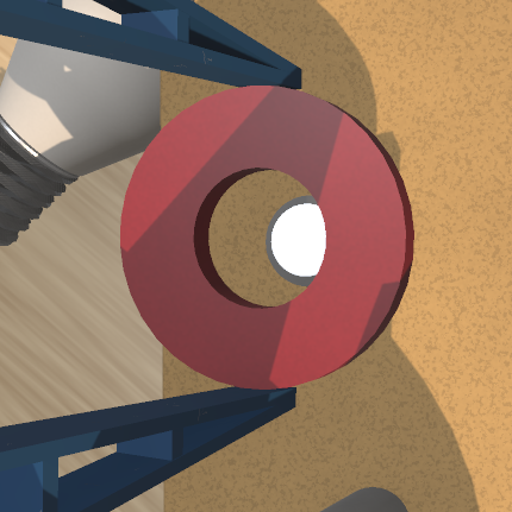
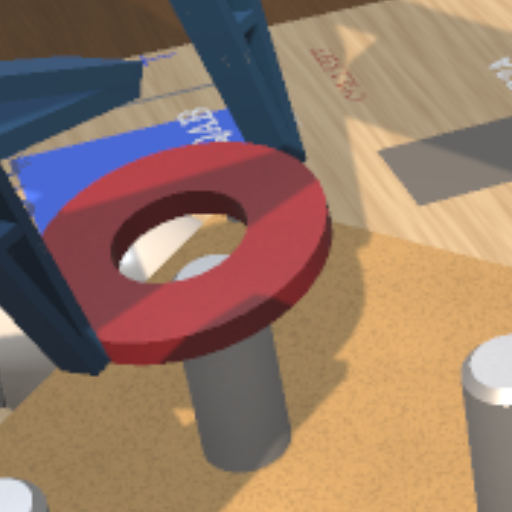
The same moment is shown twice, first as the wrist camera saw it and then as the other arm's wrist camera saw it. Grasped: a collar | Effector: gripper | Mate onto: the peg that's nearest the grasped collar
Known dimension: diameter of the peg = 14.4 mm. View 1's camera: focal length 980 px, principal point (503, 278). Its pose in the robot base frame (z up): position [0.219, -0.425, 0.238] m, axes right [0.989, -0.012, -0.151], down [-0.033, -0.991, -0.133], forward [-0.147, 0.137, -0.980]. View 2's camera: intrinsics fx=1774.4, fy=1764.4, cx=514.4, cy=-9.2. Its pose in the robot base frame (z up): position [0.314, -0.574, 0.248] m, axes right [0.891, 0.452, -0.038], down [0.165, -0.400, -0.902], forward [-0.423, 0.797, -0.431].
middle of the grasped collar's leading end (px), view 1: (272, 238)
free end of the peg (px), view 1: (306, 240)
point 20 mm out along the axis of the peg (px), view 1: (254, 227)
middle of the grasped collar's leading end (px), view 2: (186, 258)
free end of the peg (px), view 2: (213, 277)
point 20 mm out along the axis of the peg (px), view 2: (190, 170)
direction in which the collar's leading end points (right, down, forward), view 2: [0.14, 0.83, 0.54]
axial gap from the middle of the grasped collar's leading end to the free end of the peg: 2.0 mm
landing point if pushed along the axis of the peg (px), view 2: (188, 269)
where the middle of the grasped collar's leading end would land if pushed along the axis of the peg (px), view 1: (277, 239)

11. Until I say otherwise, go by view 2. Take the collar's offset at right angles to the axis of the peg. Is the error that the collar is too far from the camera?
Yes

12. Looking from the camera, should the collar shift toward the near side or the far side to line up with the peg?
Near side

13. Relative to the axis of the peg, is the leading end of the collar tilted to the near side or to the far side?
far side

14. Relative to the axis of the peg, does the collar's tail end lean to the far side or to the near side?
near side

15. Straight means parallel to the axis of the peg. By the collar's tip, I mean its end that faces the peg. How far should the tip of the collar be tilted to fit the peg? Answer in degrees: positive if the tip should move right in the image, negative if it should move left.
-5°

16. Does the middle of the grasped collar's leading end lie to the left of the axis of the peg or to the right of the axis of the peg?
left
